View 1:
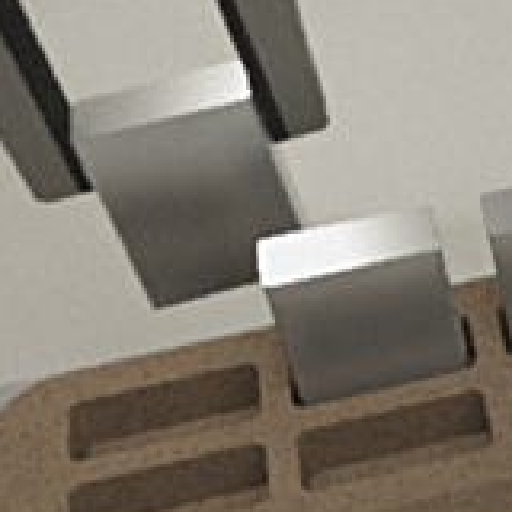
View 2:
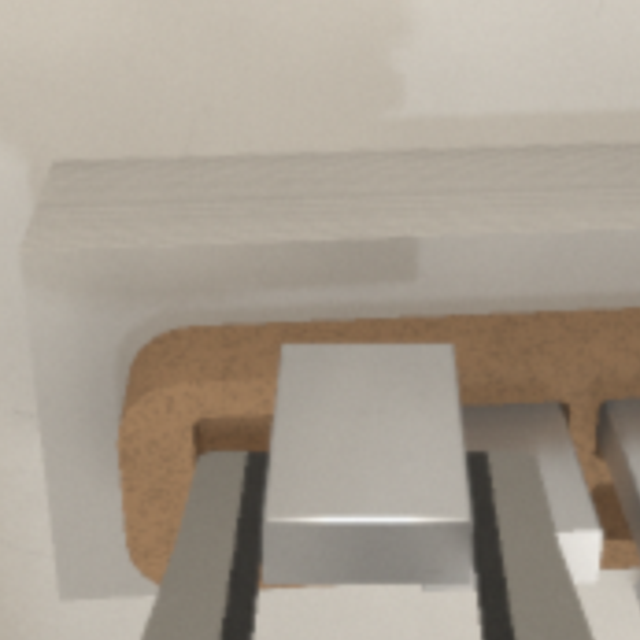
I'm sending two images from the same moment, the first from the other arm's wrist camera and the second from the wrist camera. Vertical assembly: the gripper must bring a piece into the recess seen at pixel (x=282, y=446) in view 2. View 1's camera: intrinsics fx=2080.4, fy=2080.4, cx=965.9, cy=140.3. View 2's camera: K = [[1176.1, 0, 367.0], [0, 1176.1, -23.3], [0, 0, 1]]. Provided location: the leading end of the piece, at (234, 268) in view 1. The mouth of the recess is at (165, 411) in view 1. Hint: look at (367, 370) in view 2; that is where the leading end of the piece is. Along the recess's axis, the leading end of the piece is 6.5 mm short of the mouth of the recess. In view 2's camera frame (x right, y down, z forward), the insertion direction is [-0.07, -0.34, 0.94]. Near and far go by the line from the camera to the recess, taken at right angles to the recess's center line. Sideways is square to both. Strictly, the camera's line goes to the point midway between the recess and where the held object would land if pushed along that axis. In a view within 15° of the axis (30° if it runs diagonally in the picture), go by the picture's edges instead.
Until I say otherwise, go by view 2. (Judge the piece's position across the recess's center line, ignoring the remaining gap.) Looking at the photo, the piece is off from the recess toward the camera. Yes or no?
Yes
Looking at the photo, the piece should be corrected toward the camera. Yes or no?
No
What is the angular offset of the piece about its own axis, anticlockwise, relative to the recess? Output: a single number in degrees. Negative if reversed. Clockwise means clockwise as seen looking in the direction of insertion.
0
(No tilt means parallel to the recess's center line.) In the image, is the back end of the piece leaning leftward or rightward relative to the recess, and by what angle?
Leftward, 4°
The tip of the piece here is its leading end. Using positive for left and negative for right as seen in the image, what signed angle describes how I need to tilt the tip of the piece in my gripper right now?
4°
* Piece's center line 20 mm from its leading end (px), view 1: (185, 159)
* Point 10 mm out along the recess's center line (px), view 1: (144, 358)
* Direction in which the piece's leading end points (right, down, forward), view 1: [0.08, 0.75, 0.66]
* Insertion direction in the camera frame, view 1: [0.01, 0.75, 0.66]
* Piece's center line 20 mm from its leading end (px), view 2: (367, 484)
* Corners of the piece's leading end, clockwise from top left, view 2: (281, 342), (453, 342), (452, 398), (282, 398)
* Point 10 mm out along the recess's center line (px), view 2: (282, 501)
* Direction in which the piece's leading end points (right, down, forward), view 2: [0.00, -0.32, 0.95]
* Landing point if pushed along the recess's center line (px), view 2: (364, 339)
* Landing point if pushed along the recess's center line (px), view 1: (246, 302)
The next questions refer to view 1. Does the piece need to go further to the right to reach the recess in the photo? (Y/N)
N
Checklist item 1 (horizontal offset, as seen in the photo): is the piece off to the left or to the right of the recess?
Right
